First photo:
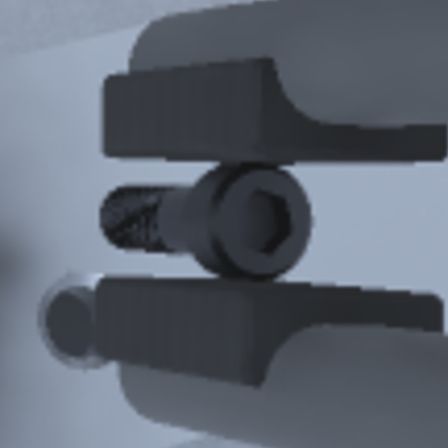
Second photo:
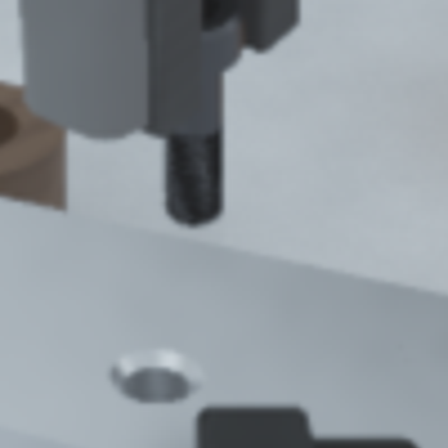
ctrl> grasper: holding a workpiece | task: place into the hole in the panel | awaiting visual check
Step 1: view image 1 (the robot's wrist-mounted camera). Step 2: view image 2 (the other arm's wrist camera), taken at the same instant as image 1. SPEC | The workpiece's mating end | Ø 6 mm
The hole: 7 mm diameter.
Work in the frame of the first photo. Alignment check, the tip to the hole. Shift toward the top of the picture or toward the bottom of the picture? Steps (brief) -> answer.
Tip at [127, 217], hole at [84, 320]
Gap along the axis ≈ 15.6 mm
Pushed straight in, it lands at [69, 240]
Its miss has a component of 80.6 px toward the top of the picture
Scale that way ≈ 10.55 px/mm
Offset = 80.6 / 10.55 = 7.6 mm
=> Down

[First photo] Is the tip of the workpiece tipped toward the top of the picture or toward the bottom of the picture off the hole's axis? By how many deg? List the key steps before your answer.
Tip at [127, 217]
20 mm back along its center line: [234, 221]
If it were straight, that would be at [216, 182]
The difference has a component of 42.4 px toward the bottom of the picture
At about 12.57 px/mm, that's 42.4 / 12.57 = 3.4 mm
Its rear end leans asin(3.4 / 20) = 10° that way, so its tip points toward the top of the picture
=> 10° up

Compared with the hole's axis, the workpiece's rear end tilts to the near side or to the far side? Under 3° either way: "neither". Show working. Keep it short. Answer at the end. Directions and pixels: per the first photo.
Tip at [127, 217]
20 mm back along its center line: [234, 221]
If it were straight, that would be at [216, 182]
The difference has a component of 5.9 px to the far side
At about 11.46 px/mm, that's 5.9 / 11.46 = 0.5 mm
Its rear end leans asin(0.5 / 20) = 1° that way, so its tip points to the near side
=> neither
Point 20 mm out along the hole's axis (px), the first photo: [162, 298]
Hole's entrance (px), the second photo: [156, 376]
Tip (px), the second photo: [194, 209]
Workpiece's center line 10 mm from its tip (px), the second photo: [193, 132]
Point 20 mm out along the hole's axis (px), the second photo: [159, 207]
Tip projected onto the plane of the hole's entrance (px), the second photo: [190, 338]

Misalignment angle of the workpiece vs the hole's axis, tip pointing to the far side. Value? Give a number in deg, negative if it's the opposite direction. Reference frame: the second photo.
10

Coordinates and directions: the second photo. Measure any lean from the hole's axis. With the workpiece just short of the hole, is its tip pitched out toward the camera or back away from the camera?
Back away from the camera
